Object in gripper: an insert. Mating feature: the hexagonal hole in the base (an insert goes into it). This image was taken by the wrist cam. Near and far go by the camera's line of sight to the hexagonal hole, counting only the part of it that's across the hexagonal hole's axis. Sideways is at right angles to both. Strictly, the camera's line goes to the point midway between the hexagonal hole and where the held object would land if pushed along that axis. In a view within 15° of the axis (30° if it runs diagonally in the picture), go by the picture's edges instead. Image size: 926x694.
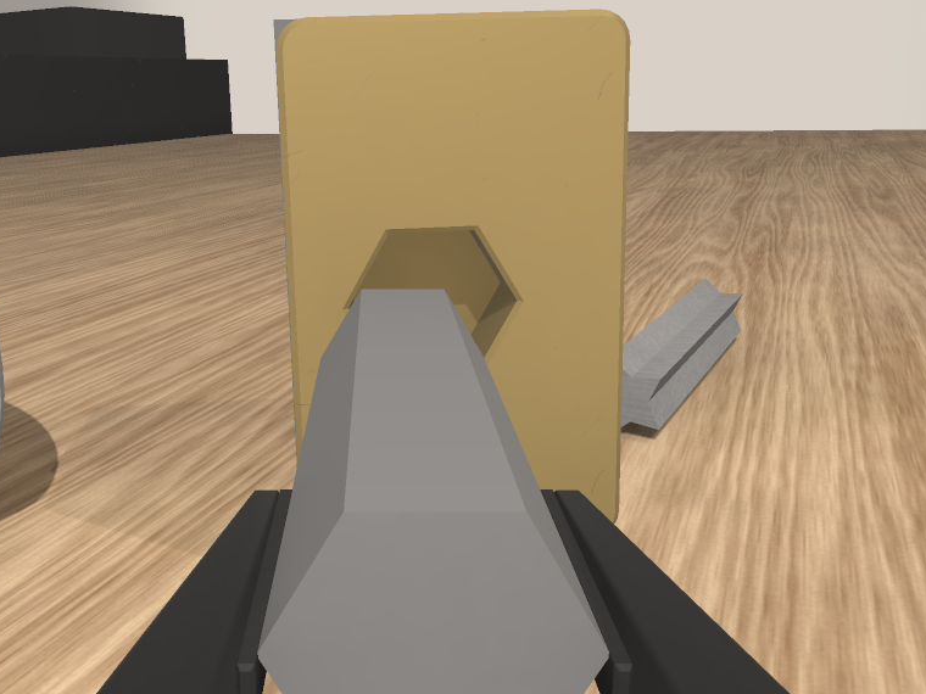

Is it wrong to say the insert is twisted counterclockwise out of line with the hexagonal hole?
Yes
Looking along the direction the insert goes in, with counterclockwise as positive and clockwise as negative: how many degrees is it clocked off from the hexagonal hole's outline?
-2°
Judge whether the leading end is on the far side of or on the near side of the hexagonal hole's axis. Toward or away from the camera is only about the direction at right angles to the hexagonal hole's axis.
Far side
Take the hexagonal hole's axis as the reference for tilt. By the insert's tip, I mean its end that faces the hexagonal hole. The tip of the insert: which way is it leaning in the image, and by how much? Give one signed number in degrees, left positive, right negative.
-3°
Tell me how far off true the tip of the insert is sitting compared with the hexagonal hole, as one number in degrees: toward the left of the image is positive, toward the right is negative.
-3°
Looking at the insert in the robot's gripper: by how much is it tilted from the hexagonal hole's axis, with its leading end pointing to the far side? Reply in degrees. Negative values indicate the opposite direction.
2
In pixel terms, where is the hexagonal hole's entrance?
[433, 305]
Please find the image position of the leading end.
[402, 357]
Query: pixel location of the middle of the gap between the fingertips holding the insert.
[416, 510]
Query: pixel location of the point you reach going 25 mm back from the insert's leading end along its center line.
[410, 431]
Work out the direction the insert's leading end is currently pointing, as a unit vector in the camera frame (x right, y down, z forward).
[0.00, -0.17, 0.99]
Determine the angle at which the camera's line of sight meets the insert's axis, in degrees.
17
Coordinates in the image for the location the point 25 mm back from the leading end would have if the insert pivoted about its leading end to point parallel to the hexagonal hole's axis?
[424, 434]
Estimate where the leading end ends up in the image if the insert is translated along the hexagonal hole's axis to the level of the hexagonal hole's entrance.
[394, 330]
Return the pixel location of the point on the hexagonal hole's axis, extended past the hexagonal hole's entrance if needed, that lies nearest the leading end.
[445, 329]
